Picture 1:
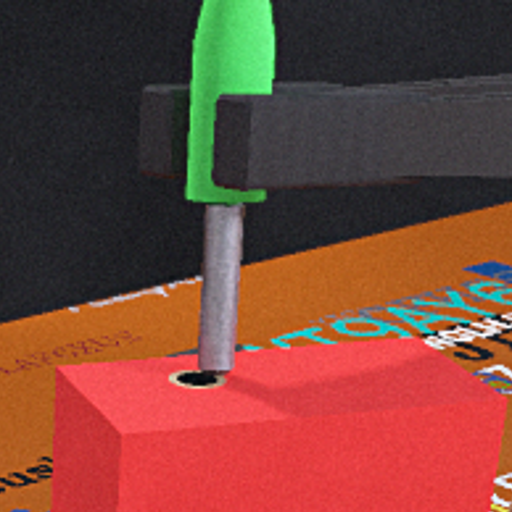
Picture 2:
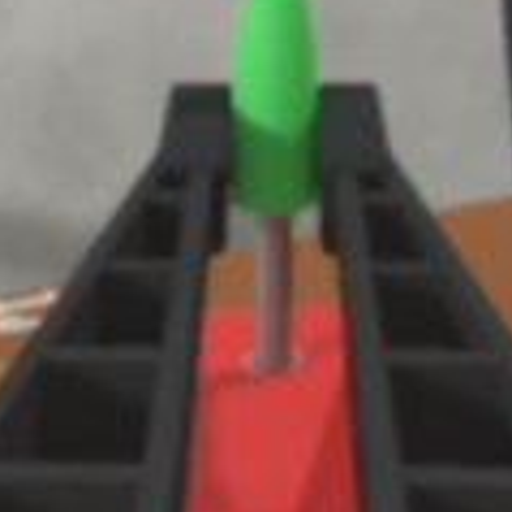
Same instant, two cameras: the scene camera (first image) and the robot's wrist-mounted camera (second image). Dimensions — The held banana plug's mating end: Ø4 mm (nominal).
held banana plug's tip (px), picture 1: (215, 373)
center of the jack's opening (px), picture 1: (197, 379)
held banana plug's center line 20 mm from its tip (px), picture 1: (226, 178)
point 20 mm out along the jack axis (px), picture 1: (211, 189)
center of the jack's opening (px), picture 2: (272, 360)
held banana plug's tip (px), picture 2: (272, 366)
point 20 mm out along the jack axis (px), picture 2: (247, 173)
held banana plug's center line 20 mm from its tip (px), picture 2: (273, 180)
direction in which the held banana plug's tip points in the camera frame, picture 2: [0.00, 0.97, 0.26]
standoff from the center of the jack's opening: 0 mm
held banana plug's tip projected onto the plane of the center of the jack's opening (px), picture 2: (272, 369)
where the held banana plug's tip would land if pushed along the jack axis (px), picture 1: (214, 376)

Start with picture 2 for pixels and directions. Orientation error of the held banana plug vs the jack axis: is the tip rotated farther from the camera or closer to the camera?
farther

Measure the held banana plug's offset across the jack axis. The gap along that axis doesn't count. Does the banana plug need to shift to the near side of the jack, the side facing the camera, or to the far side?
far

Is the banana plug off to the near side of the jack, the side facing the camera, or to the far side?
near

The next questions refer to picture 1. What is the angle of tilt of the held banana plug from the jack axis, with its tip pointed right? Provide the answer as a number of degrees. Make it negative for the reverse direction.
1.1
